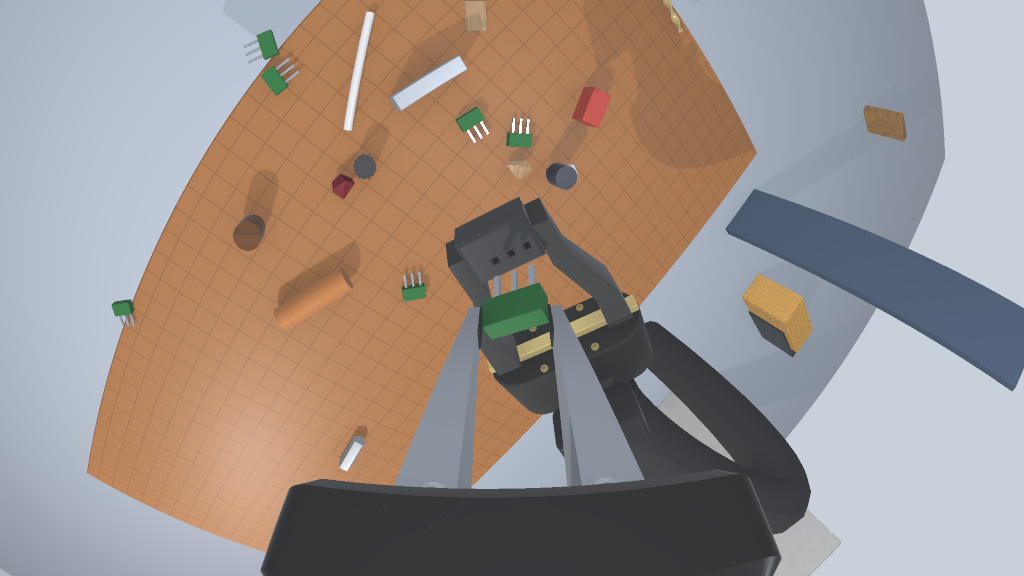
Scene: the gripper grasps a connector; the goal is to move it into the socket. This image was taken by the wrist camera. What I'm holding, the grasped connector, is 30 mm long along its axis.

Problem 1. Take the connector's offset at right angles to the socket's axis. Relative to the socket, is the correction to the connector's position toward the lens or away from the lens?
Toward the lens
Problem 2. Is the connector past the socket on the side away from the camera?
Yes
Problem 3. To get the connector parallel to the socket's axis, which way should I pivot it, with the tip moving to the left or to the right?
Left
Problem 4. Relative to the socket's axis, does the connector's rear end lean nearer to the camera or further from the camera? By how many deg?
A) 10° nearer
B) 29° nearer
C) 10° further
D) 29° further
C
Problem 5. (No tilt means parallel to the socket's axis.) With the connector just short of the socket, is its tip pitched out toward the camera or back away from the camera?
Out toward the camera
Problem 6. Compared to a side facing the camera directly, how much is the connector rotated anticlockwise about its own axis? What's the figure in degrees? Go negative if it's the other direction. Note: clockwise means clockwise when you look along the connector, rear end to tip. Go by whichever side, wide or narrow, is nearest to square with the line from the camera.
23
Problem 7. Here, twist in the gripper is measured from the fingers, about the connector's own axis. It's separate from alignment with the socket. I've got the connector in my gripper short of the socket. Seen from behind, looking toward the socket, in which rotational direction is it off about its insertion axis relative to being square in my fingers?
Counter-clockwise
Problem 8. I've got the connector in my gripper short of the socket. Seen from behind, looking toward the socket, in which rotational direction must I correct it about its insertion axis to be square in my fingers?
Clockwise
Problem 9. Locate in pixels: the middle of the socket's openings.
x=510, y=253
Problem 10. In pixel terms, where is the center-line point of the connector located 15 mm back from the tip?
x=514, y=297
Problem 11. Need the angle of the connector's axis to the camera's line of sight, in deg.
43°
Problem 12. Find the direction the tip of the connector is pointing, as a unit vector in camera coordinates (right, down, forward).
[-0.01, -0.69, 0.72]
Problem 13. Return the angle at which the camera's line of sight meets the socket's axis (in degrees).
30°
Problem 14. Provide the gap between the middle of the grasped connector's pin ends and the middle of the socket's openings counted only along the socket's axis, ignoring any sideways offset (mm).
11.2 mm
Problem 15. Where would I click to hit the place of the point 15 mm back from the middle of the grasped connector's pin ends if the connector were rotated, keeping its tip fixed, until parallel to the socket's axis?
x=518, y=292
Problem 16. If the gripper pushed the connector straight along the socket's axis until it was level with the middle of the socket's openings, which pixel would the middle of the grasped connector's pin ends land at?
x=511, y=259
